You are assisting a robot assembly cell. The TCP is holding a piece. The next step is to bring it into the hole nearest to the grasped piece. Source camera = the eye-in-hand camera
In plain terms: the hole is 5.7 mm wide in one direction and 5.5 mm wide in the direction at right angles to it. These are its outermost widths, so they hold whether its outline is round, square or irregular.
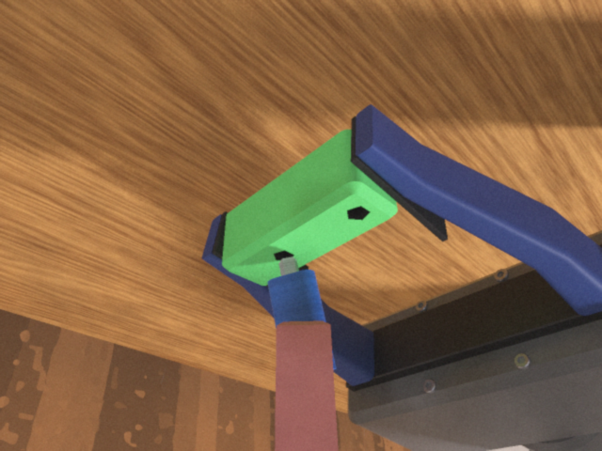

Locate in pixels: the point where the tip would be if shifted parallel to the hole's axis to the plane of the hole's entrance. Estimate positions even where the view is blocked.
[287, 254]

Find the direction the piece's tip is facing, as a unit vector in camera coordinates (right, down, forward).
[-0.20, -0.90, 0.38]

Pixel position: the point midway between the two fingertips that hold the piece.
[303, 340]

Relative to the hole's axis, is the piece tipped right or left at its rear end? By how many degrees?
Right, 10.8 degrees

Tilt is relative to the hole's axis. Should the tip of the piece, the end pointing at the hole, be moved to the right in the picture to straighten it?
Yes

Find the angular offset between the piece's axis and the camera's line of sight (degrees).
72.0 degrees

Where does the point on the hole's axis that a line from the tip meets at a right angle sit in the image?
[283, 262]

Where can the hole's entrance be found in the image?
[283, 256]

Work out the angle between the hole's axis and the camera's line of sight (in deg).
58.1 degrees

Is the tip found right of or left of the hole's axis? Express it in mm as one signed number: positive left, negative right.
-1.1

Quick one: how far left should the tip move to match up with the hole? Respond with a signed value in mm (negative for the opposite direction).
+1.1

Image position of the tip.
[287, 260]

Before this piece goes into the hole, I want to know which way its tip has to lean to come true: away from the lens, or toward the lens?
Away from the lens

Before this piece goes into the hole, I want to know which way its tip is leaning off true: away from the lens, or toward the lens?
Toward the lens

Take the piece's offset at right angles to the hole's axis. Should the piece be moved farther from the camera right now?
Yes

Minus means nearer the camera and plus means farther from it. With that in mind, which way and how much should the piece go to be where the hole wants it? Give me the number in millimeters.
+1.0 mm

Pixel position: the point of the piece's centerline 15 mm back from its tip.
[299, 316]

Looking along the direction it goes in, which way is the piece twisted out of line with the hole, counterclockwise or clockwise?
It's twisted 28.7° clockwise out of line.

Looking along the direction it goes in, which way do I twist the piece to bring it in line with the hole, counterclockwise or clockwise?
Twist it 28.7° counterclockwise.

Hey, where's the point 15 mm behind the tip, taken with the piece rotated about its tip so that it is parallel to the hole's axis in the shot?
[287, 312]
